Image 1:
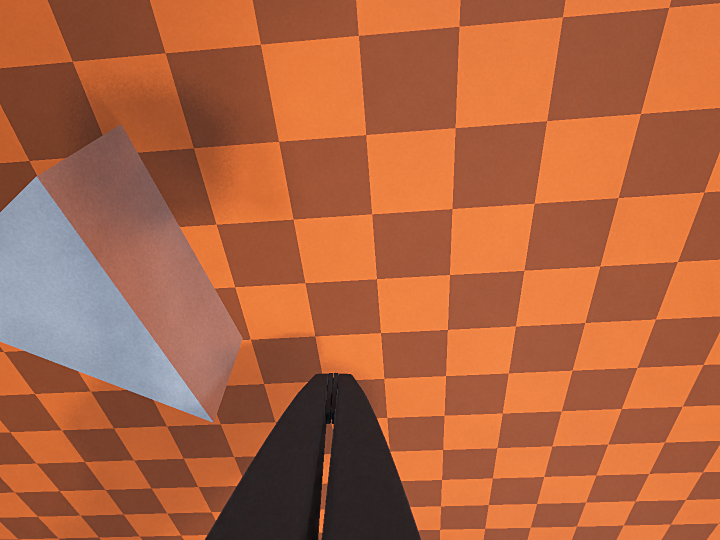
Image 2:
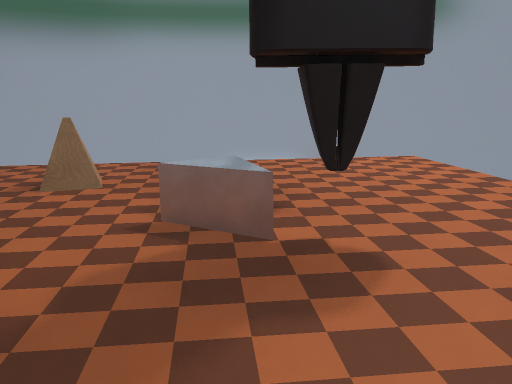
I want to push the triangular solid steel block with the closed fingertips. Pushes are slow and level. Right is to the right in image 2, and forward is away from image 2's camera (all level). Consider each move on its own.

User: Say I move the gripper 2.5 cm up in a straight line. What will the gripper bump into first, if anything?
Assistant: Nothing

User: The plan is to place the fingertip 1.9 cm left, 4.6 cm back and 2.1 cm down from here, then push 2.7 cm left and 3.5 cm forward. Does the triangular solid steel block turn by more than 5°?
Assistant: No

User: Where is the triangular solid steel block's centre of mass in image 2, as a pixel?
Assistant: [220, 192]

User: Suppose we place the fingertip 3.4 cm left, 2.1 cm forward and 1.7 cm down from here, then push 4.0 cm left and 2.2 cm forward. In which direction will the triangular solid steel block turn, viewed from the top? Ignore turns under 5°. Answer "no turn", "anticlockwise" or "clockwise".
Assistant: anticlockwise

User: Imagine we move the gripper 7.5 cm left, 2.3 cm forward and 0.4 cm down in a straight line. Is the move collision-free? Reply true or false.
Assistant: false

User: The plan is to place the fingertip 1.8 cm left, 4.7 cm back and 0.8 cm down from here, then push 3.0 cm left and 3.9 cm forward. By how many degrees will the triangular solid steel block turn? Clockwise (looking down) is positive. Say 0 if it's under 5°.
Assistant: 0
